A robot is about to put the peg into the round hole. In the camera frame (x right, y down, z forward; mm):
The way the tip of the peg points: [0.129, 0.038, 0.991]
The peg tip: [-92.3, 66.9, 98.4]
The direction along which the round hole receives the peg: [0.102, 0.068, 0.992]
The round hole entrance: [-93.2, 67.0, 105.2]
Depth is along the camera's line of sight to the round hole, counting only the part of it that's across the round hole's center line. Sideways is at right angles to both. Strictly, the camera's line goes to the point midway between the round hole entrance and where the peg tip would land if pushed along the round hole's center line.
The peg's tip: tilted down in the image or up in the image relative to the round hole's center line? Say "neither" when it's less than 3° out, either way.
neither
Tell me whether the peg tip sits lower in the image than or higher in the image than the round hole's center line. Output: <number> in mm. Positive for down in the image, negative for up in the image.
+1.2
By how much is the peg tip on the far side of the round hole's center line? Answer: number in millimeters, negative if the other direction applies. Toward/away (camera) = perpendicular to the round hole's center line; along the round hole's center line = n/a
-1.3
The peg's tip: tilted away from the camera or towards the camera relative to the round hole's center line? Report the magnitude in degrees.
Towards, 2°
